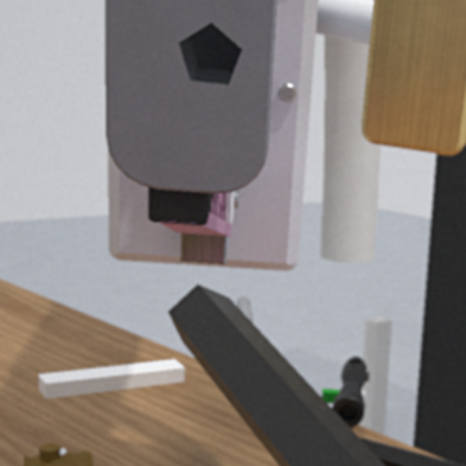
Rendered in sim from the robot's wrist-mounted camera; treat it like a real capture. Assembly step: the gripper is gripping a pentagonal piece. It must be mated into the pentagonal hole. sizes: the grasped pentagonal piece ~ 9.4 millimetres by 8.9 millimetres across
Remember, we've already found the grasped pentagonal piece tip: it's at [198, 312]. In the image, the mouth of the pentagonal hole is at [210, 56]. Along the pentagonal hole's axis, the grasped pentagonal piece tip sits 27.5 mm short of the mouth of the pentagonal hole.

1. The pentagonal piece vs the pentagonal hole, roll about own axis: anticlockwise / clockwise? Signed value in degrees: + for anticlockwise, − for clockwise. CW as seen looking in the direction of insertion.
6
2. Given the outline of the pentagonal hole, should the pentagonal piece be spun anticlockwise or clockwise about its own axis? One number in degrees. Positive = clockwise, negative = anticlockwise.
6
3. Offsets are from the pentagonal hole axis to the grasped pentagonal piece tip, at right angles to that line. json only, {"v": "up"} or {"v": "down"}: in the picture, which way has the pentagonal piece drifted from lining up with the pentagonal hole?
{"v": "down"}
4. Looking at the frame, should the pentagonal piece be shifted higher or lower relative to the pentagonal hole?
Higher
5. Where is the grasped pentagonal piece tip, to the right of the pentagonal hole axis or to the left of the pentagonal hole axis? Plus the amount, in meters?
0.0030 m left
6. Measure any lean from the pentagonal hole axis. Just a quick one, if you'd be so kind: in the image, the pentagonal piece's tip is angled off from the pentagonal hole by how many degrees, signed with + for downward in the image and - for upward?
-8°
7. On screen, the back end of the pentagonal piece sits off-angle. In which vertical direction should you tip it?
Up
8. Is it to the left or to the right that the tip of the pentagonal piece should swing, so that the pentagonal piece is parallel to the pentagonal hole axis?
Right
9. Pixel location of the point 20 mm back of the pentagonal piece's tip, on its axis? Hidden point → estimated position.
[256, 380]
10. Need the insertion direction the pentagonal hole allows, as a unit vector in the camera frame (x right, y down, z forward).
[-0.15, -0.38, 0.91]
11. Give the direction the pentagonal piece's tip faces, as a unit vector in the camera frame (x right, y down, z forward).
[-0.54, -0.45, 0.71]
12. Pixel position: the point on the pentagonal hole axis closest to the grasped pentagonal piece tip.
[198, 80]
